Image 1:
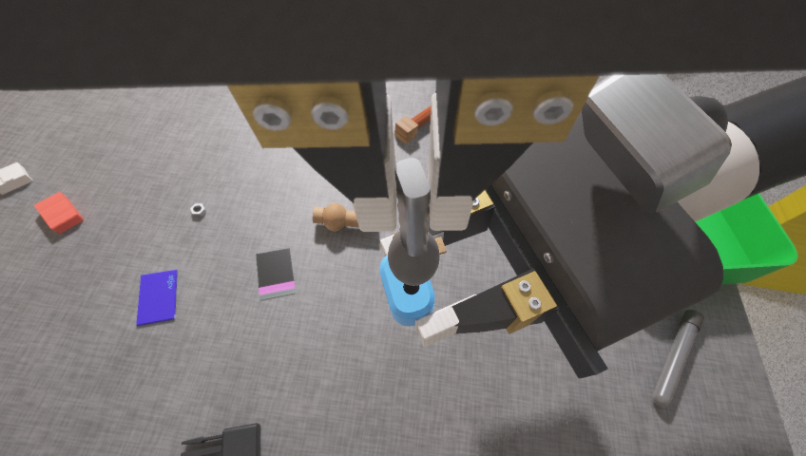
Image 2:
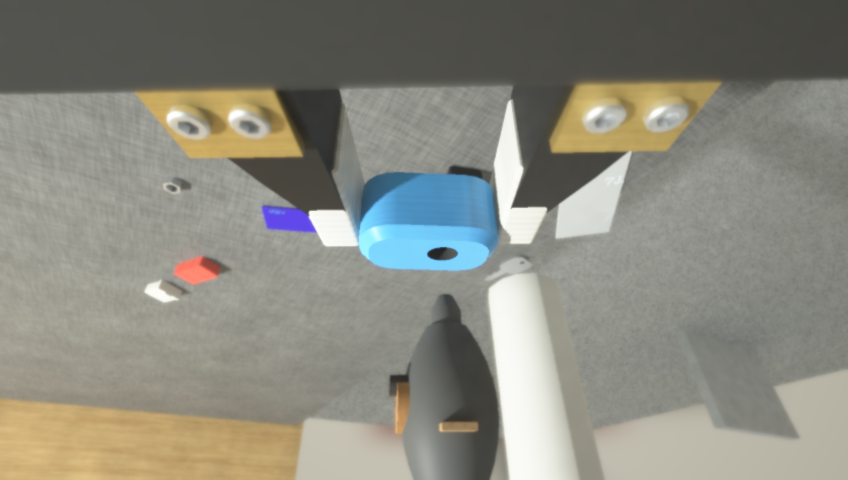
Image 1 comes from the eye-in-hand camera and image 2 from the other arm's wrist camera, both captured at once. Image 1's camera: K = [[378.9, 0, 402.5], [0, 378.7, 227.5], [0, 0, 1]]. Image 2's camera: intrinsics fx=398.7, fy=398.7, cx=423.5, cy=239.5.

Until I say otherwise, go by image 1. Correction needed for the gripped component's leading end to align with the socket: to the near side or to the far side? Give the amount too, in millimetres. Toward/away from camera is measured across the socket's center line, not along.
0.2 mm to the near side
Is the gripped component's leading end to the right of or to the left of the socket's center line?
Right
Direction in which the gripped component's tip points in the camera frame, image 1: [0.03, 0.45, 0.89]
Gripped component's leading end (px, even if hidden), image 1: (413, 278)
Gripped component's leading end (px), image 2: (445, 296)
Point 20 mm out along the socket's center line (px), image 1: (410, 270)
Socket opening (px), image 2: (442, 254)
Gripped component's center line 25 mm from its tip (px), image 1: (413, 254)
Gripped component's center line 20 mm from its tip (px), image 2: (448, 395)
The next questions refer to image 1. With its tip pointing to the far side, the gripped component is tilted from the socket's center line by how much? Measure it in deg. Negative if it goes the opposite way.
0
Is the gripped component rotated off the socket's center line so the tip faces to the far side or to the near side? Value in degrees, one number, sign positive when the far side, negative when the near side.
0
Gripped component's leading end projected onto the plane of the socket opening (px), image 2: (443, 251)
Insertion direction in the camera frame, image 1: [0.03, 0.45, 0.89]
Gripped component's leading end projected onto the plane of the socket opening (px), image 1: (414, 286)
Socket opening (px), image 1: (411, 286)
